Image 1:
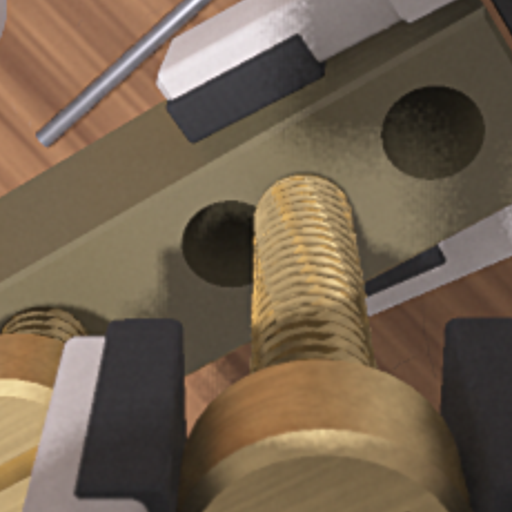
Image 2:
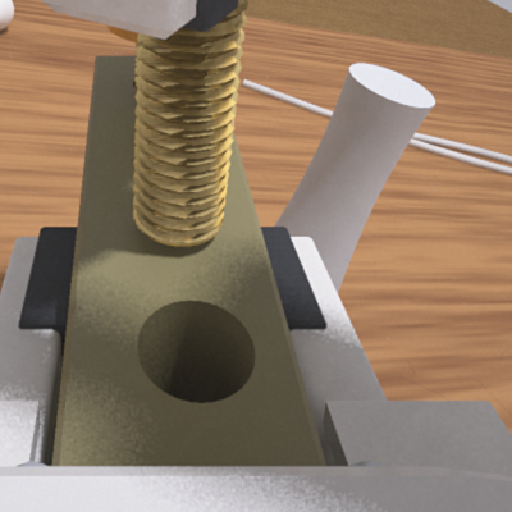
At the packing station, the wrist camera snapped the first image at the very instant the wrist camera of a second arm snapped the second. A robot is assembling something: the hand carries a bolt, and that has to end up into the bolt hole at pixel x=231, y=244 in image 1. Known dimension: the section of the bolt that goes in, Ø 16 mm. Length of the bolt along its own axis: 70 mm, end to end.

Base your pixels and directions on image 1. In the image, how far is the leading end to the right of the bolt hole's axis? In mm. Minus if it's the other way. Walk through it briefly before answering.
Leading end at (303, 216), bolt hole at (231, 244)
Gap along the axis ≈ 2.0 mm
Pushed straight in, it lands at (302, 210)
Its miss has a component of 73.0 px right
Scale that way ≈ 6.11 px/mm
Offset = 73.0 / 6.11 = 11.9 mm
Answer: 11.9

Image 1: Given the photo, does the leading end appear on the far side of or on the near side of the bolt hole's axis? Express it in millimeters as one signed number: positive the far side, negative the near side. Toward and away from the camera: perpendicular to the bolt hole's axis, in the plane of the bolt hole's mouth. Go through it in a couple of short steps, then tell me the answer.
Image 1: leading end at (303, 216), bolt hole at (231, 244)
Image 2: leading end at (177, 217), bolt hole at (176, 178)
Let g be the gap along the axis, d the offset away from image 1's camera, and s the offset to the right in image 1
s ≈ 11.9 mm
In image 1 it looks -4.8 mm out along the axis: 0.51 g + 0.86 d - 0.06 s = -4.8
In image 2 it looks -6.6 mm out along the axis: 0.79 g + 0.25 d - 0.56 s = -6.6
Solving: g = 2.0 mm, d = -5.9 mm
Answer: -5.9

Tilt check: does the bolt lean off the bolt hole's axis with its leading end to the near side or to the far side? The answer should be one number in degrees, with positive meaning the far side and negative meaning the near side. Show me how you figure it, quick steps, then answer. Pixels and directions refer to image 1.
If it were straight, the bolt would be seen about 29° from end-on
It's seen about 29° from end-on
Its tail end leans 29 - 29 = 0°
Answer: 0
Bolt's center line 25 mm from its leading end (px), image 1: (308, 304)
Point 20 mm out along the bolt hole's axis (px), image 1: (229, 315)
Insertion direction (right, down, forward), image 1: [0.02, -0.33, 0.95]
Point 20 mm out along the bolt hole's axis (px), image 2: (180, 88)
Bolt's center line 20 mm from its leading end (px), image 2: (184, 118)
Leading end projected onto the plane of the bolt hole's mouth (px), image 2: (177, 225)
